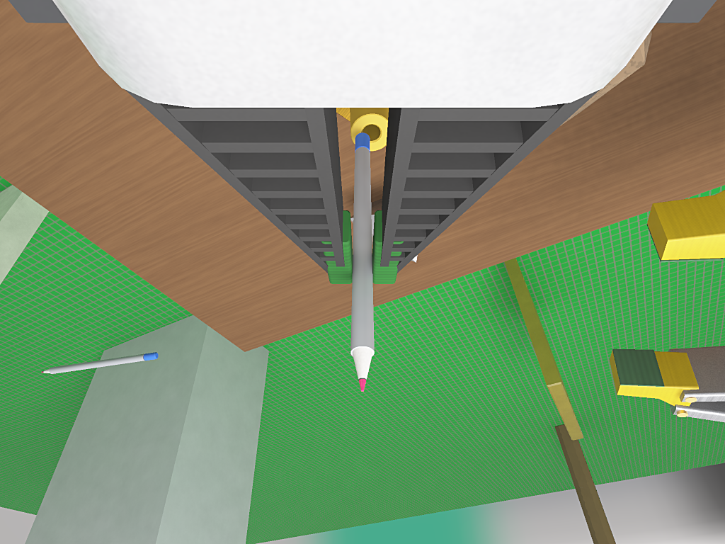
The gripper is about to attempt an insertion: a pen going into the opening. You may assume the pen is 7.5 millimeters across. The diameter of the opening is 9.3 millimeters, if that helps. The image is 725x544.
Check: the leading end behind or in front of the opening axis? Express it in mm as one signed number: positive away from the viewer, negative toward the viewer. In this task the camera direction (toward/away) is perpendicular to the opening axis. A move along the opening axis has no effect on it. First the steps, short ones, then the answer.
Leading end at (362, 138), opening at (371, 133)
Gap along the axis ≈ 1.4 mm
Pushed straight in, it lands at (362, 136)
Its miss has a component of 2.5 px away from the viewer
Scale that way ≈ 1.76 px/mm
Offset = 2.5 / 1.76 = 1.4 mm
Answer: 1.4
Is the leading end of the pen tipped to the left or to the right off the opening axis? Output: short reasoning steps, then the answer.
Leading end at (362, 138)
50 mm back along its center line: (362, 200)
If it were straight, that would be at (366, 200)
The difference has a component of 4.1 px to the left
At about 2.31 px/mm, that's 4.1 / 2.31 = 1.8 mm
Its tail end leans asin(1.8 / 50) = 2° that way, so its leading end points to the right
Answer: Right
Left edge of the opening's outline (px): (362, 134)
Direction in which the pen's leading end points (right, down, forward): [0.00, -0.74, 0.67]
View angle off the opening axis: 31°
